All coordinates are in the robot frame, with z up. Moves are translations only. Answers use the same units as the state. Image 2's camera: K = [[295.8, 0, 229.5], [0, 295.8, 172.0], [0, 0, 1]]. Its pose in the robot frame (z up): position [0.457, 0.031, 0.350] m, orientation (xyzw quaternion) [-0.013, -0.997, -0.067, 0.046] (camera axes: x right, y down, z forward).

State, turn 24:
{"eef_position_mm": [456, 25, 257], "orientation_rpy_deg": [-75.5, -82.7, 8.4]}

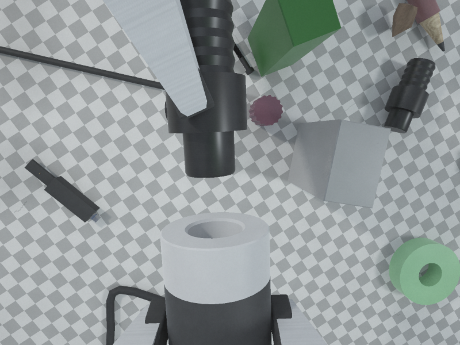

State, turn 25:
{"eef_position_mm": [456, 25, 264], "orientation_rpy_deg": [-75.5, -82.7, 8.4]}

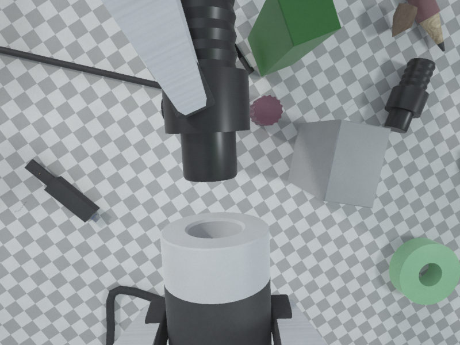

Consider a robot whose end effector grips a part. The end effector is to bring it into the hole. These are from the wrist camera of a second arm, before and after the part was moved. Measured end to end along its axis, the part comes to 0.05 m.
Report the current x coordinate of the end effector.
456 mm
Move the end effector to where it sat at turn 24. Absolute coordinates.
[456, 25, 257]
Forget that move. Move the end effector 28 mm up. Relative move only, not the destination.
[0, 0, 28]
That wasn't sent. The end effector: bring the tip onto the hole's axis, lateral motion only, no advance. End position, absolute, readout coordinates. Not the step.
[456, 25, 267]
